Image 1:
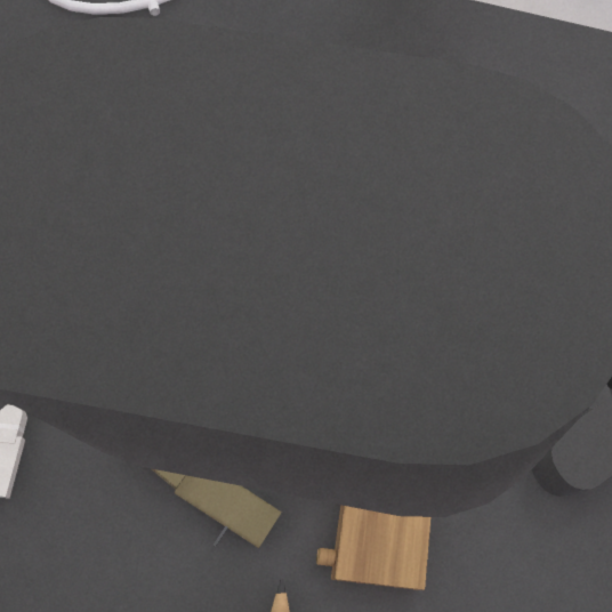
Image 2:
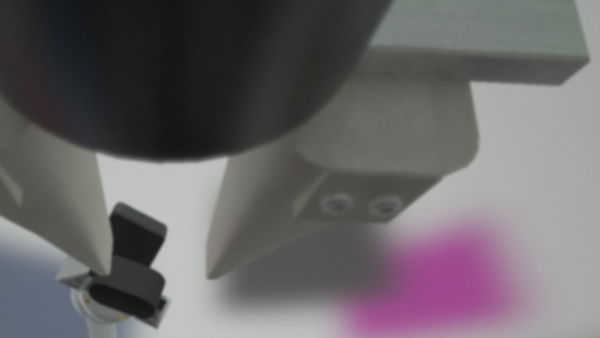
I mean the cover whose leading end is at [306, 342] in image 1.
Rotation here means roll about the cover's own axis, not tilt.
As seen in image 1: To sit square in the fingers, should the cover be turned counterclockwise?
yes
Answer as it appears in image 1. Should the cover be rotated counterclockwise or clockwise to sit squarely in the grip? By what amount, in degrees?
12.6° counterclockwise
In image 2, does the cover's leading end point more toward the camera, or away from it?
toward
